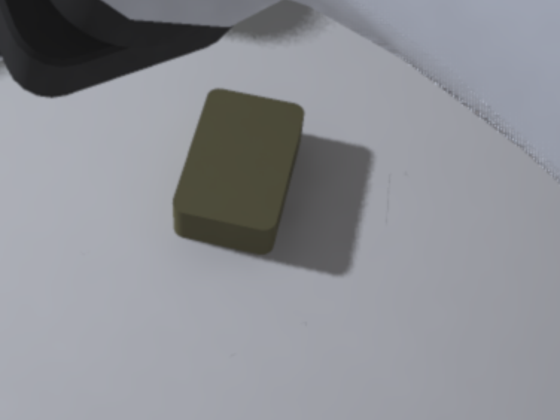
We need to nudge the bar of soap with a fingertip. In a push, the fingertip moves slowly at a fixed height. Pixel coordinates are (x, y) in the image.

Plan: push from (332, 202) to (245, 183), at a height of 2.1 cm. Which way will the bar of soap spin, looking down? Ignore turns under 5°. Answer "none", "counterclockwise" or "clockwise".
clockwise

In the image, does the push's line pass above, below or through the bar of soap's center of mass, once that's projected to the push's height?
Below it

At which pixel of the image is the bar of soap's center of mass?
(239, 169)

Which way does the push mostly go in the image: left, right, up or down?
left
